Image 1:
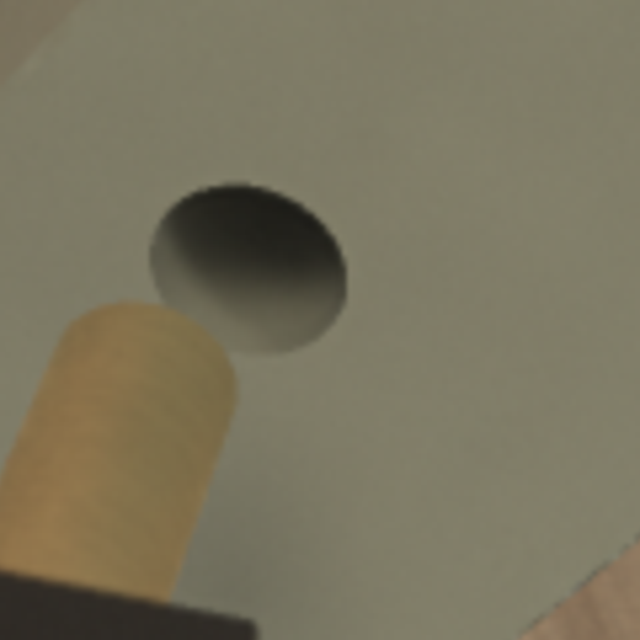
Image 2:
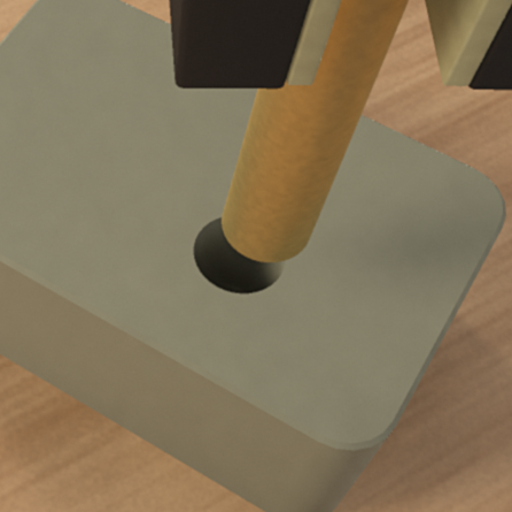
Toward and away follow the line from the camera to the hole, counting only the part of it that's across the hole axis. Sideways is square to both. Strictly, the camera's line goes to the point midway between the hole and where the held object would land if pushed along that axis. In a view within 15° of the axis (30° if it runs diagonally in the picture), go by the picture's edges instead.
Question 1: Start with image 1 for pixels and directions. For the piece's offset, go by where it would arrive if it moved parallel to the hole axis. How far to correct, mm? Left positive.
-3.0 mm

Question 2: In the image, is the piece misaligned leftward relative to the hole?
Yes

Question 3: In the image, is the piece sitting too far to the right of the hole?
No
